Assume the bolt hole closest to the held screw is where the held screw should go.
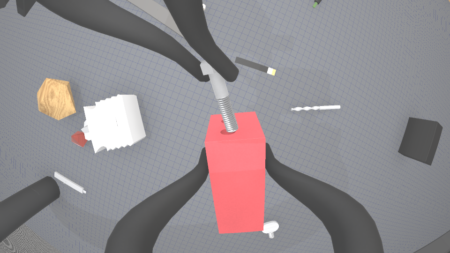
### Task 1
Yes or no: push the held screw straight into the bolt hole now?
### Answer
No. Swing the held screw's back end 11° right and 4° away from the camera, pivoting on its tip. Move the held screw 2 mm left. Then guide it straight in.
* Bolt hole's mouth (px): (228, 131)
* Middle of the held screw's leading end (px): (232, 129)
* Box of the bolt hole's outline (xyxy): [220, 128, 235, 134]
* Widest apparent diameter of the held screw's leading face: 12 px
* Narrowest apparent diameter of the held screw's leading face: 6 px
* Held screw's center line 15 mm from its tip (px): (223, 100)
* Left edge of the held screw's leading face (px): (226, 130)
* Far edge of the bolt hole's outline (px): (227, 128)
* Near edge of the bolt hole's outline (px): (228, 134)
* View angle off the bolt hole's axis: 67°
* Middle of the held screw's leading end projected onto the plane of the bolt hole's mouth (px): (232, 130)
